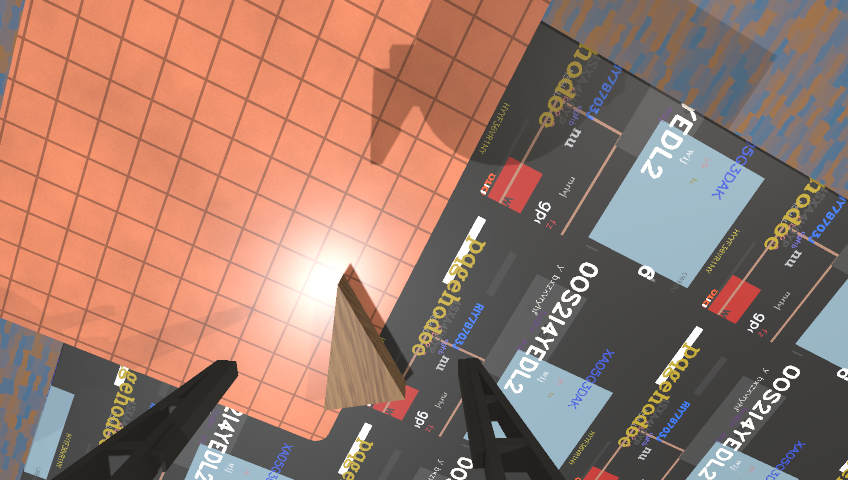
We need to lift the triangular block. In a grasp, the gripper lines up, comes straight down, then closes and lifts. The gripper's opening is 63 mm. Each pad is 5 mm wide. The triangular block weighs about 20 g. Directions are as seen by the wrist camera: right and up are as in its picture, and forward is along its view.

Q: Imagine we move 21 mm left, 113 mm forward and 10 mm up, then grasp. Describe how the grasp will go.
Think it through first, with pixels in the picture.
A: Open fingertips: [293, 287] and [404, 286]
Their height above the table: 8 mm
Way in: clear.
The fingers overlap it by 10 mm from their tips.
Width at the pads: 3 mm
Once gripped, the pads press on it about 20° from head-on.
Weight: about 20 g
Center of mass: [358, 358], 45 mm horizontally from the middle of where it's gripped
The pads can hold that.
Answer: It's held firmly, and lifts cleanly.
